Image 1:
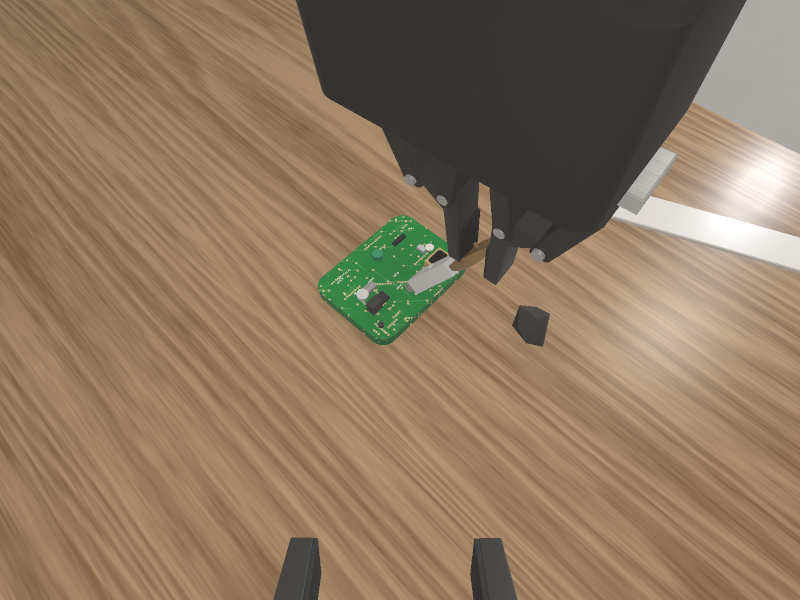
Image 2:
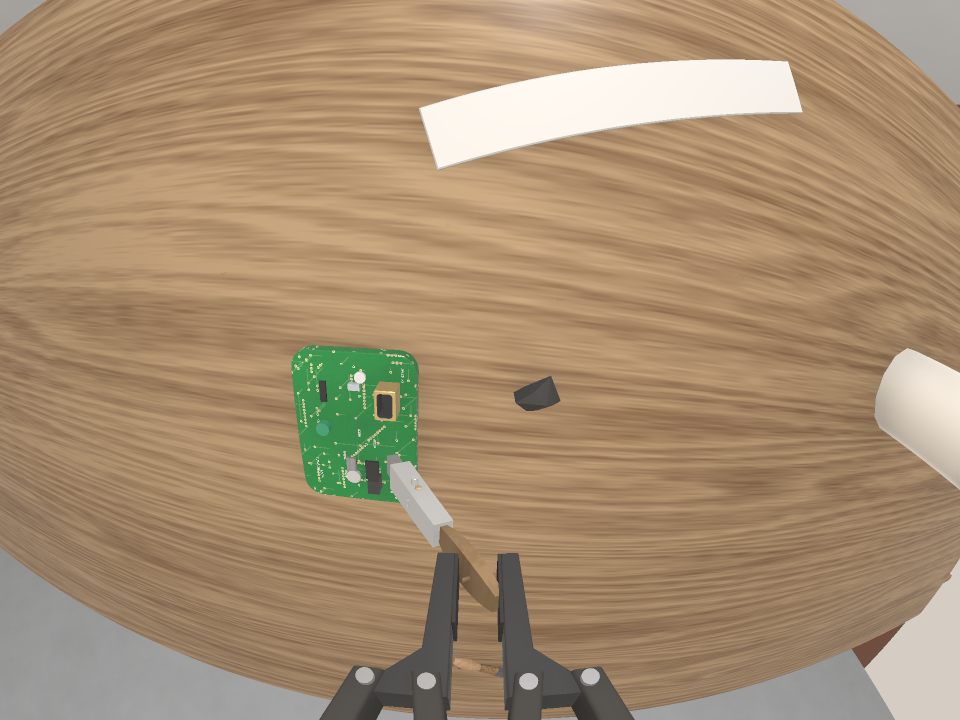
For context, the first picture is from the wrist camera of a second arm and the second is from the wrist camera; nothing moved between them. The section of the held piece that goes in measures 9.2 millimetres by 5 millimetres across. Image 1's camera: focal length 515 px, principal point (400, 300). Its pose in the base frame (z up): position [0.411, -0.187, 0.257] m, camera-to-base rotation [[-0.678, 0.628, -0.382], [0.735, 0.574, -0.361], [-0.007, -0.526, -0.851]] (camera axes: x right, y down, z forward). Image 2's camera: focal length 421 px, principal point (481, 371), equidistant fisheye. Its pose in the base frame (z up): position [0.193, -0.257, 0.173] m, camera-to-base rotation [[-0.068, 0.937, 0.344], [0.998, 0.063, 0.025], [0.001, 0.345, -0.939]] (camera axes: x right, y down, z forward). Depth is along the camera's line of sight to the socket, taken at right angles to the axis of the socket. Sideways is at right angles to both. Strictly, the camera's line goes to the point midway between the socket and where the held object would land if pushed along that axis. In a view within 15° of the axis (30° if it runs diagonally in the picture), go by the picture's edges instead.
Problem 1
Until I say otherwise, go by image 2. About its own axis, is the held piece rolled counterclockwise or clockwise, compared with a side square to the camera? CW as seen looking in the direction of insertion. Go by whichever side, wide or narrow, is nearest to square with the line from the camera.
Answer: Clockwise
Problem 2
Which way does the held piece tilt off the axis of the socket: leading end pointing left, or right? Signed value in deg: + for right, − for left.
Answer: -28
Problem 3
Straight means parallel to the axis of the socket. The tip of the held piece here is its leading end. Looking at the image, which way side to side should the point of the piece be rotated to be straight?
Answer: Right
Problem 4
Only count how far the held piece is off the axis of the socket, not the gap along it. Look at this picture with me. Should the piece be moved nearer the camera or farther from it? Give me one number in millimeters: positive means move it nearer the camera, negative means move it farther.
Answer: +22.6 mm
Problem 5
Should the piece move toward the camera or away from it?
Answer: toward
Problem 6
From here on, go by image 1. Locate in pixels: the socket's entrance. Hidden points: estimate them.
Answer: (437, 257)
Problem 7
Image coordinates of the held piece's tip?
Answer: (412, 284)
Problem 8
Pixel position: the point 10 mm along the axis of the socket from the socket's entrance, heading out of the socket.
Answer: (438, 247)
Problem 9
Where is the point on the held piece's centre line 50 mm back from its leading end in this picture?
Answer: (455, 263)
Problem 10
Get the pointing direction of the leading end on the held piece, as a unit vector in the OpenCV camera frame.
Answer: [-0.38, 0.17, 0.91]
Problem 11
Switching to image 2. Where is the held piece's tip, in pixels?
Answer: (392, 463)
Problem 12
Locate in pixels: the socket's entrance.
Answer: (384, 406)
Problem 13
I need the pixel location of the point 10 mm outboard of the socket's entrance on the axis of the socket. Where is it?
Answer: (379, 417)
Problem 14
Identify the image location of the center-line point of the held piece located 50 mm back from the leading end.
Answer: (443, 534)
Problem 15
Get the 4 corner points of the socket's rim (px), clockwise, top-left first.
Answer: (376, 394), (391, 395), (392, 418), (377, 417)
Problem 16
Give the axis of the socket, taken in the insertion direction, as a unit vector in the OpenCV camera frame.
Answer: [0.00, -0.34, 0.94]
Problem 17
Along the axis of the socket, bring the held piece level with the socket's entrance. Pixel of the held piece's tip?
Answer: (393, 459)
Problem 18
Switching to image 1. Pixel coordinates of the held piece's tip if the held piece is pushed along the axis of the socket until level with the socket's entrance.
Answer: (412, 288)
